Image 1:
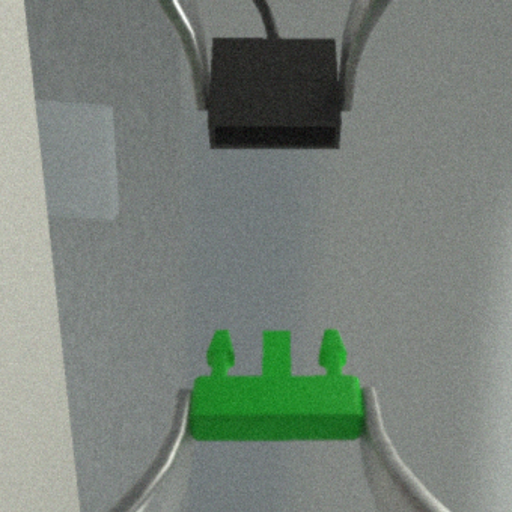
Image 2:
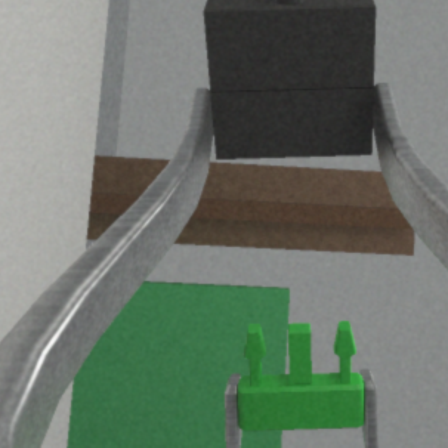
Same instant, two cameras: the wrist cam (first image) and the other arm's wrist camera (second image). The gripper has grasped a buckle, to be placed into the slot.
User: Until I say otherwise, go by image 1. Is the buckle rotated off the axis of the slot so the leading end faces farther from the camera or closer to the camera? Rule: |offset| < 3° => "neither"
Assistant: farther
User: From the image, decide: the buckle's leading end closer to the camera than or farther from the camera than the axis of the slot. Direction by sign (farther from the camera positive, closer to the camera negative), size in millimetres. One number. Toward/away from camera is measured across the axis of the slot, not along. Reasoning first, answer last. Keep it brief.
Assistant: Image 1: leading end at [276, 337], slot at [274, 135]
Image 2: leading end at [299, 327], slot at [293, 147]
Let g be the gap along the axis, d the offset away from image 1's camera, and s the offset to the right in image 1
s ≈ 0.1 mm
In image 1 it looks 47.5 mm out along the axis: 0.66 g + 0.76 d = 47.5
In image 2 it looks 53.3 mm out along the axis: 0.86 g - 0.51 d = 53.3
Solving: g = 65.4 mm, d = 5.7 mm
So: 5.7
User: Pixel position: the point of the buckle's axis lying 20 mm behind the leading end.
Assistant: [276, 394]
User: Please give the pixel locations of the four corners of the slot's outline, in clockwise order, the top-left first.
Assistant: [213, 126], [335, 126], [334, 145], [215, 144]
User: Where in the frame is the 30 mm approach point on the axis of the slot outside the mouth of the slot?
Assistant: [275, 213]
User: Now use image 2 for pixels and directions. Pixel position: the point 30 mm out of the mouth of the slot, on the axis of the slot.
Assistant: [296, 243]
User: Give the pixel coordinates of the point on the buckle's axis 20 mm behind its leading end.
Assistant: [300, 388]
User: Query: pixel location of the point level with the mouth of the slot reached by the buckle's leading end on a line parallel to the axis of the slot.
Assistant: [293, 135]
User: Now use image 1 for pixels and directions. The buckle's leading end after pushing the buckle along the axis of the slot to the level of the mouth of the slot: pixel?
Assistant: [275, 151]
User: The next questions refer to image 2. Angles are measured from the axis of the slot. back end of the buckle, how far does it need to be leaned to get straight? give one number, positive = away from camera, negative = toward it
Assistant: +16°
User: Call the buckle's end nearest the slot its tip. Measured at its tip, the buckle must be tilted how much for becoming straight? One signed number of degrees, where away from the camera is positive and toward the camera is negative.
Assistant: -16°
